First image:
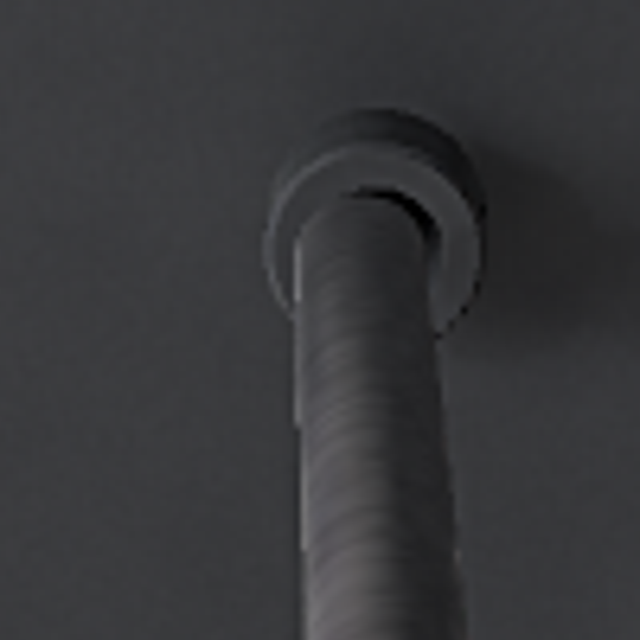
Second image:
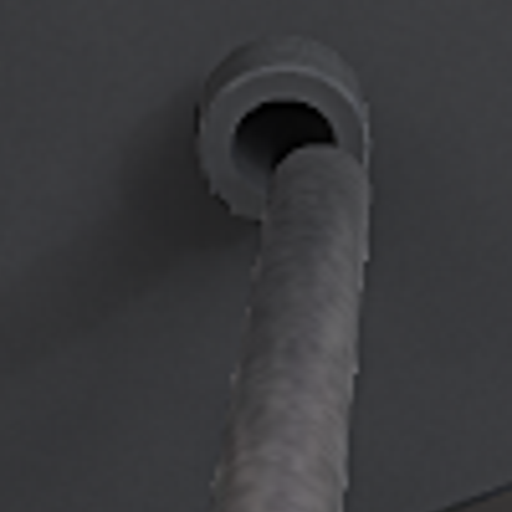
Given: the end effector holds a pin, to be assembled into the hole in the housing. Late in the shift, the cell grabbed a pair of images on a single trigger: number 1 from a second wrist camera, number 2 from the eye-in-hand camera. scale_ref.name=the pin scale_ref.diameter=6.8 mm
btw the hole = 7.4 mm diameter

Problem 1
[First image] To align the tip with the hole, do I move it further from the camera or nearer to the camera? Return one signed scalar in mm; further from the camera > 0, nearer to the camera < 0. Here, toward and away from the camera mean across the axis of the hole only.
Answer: +2.3

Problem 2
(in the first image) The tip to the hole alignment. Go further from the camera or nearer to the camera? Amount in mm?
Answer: 2.3 mm further

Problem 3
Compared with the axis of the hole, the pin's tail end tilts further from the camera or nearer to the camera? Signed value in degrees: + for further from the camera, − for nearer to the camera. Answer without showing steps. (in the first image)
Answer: +4.7
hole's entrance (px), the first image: (376, 254)
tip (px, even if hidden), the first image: (359, 250)
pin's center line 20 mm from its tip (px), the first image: (372, 436)
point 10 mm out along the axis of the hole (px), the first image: (375, 323)
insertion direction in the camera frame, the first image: [0.01, -0.55, 0.83]
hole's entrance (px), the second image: (284, 149)
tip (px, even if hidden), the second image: (320, 188)
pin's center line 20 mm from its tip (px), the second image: (302, 317)
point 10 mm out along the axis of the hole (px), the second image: (287, 208)
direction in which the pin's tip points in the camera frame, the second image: [0.09, -0.53, 0.84]
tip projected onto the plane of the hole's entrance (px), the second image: (318, 156)
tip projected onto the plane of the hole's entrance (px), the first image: (361, 213)

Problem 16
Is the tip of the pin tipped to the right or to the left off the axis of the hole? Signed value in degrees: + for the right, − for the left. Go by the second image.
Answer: +5.2

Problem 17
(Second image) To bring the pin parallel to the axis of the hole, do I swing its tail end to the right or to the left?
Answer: right
